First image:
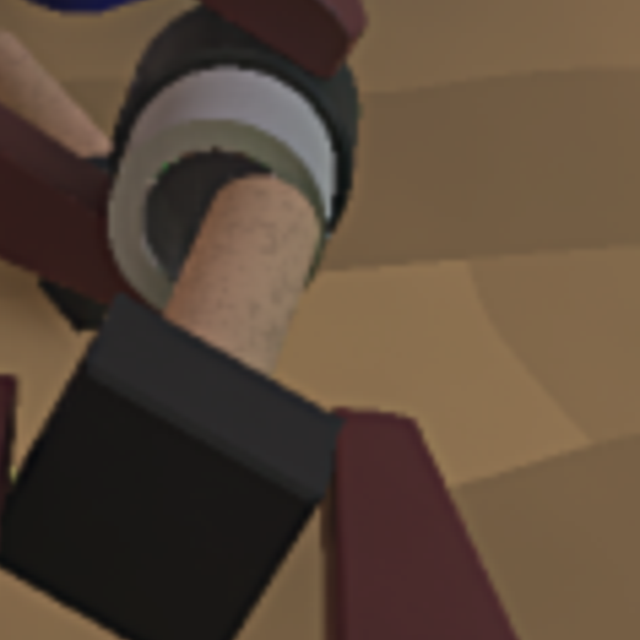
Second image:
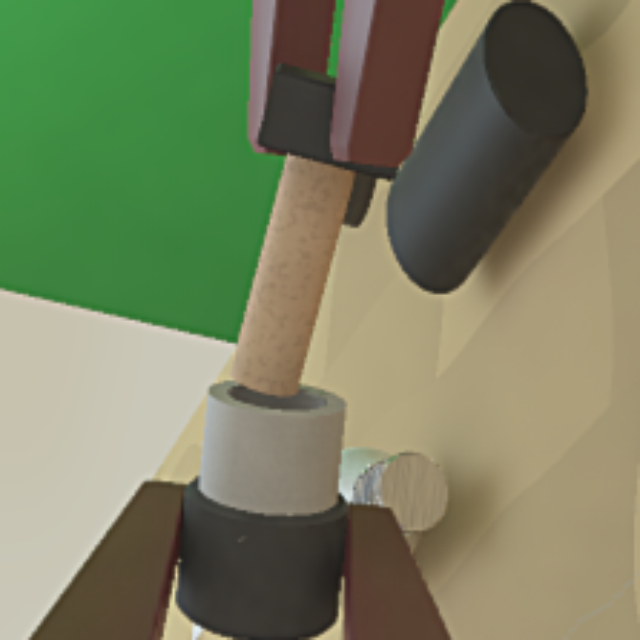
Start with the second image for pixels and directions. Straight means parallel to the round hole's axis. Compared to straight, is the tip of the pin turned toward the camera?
No

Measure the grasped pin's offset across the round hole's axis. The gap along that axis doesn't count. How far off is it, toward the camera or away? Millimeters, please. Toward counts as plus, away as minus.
-3.1 mm

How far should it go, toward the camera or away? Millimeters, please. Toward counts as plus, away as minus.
+3.1 mm

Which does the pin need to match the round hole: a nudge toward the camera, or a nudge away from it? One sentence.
It needs a nudge toward the camera.

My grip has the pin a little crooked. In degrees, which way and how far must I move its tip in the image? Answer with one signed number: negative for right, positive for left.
-9°

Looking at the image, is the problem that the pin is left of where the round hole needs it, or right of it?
It's left of it.

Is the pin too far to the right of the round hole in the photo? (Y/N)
N

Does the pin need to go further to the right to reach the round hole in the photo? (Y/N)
Y
